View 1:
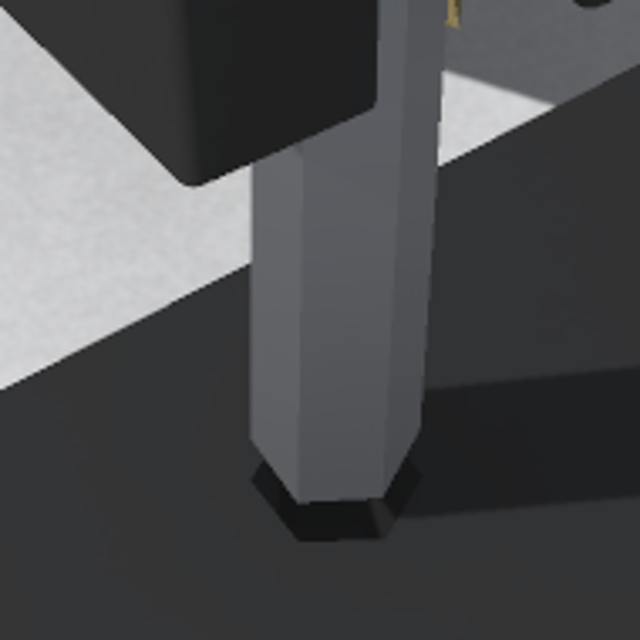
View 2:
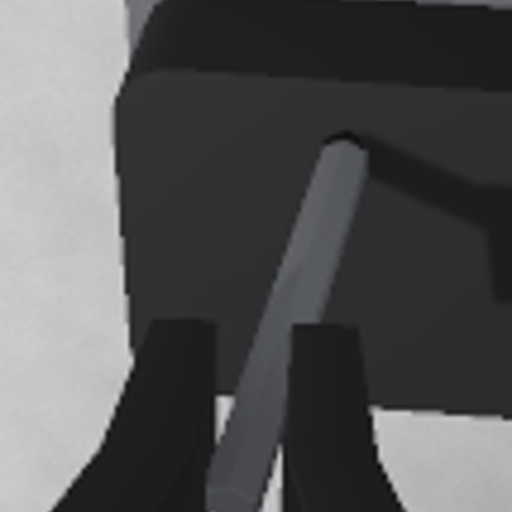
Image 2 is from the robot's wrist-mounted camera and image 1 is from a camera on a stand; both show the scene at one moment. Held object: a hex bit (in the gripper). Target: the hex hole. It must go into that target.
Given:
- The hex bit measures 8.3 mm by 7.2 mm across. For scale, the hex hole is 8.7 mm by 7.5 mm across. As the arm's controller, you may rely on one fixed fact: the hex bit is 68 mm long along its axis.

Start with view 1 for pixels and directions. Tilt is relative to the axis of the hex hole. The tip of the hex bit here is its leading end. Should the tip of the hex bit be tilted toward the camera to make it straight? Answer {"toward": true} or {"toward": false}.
{"toward": true}

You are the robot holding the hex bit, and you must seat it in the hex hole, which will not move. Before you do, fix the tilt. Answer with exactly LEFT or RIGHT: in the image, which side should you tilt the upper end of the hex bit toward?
RIGHT

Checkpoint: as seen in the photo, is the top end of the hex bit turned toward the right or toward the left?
left

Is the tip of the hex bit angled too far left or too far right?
Too far right
